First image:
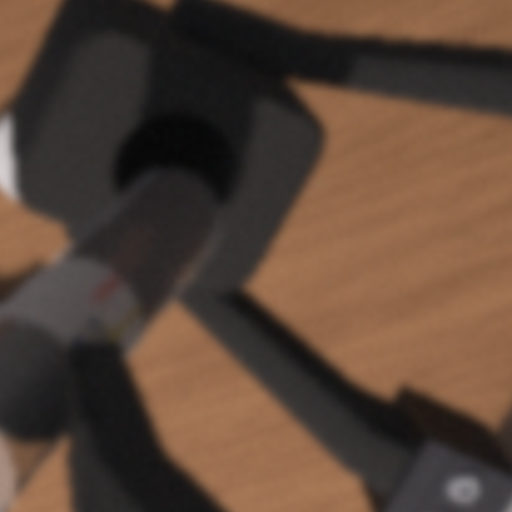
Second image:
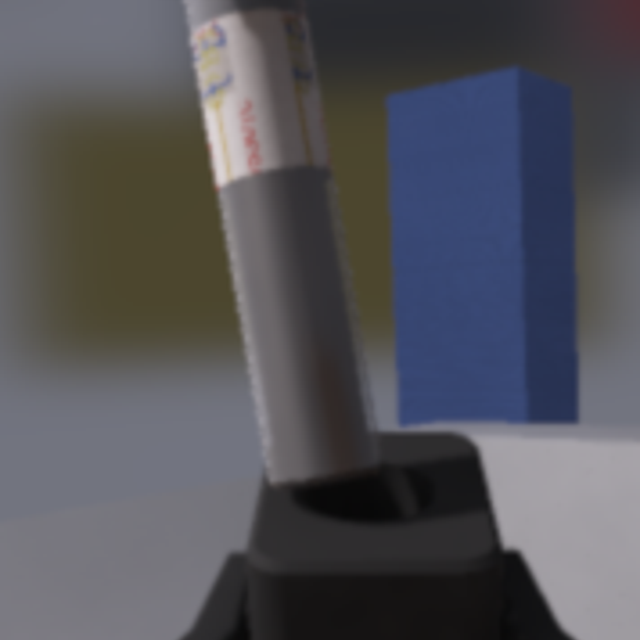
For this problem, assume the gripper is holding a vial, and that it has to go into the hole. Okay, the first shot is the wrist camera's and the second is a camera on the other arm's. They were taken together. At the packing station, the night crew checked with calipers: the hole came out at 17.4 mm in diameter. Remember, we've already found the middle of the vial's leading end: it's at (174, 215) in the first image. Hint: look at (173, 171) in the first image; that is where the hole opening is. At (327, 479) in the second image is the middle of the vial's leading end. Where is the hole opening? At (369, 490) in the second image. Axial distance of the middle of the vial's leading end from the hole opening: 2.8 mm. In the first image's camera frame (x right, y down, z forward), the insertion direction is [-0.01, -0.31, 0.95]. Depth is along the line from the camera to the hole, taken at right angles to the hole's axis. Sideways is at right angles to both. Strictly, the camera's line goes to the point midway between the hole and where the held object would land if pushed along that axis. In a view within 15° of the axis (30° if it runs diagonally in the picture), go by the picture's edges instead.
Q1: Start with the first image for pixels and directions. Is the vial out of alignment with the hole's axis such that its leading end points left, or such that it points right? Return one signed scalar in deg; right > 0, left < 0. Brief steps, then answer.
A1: Leading end at (174, 215)
50 mm back along its center line: (43, 358)
If it were straight, that would be at (234, 378)
The difference has a component of 172.3 px left
At about 9.25 px/mm, that's 172.3 / 9.25 = 18.6 mm
Its tail end leans asin(18.6 / 50) = 22° that way, so its leading end points right
Answer: +22
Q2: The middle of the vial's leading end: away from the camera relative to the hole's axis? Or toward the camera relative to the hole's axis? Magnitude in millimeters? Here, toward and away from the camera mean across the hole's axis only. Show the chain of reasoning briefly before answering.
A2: The first image: leading end at (174, 215), hole at (173, 171)
The second image: leading end at (327, 479), hole at (369, 490)
Let g be the gap along the axis, d the offset away from the first image's camera, and s the offset to the right in the first image
s ≈ -2.1 mm
In the first image it looks 5.9 mm out along the axis: 0.34 g + 0.94 d + 0.01 s = 5.9
In the second image it looks 1.4 mm out along the axis: 0.89 g - 0.32 d - 0.31 s = 1.4
Solving: g = 2.7 mm, d = 5.3 mm
Answer: away, 5.3 mm
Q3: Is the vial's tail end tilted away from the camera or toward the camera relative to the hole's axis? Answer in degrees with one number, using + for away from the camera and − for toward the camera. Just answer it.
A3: -10
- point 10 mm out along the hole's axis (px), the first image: (183, 194)
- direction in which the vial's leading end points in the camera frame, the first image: [0.40, -0.28, 0.87]
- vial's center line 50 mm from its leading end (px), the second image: (259, 84)
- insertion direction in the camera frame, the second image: [0.01, 0.92, 0.38]
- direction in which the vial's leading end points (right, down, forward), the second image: [0.17, 0.99, 0.00]
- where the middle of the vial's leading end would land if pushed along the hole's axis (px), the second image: (328, 499)
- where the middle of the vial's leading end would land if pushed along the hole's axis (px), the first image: (172, 208)
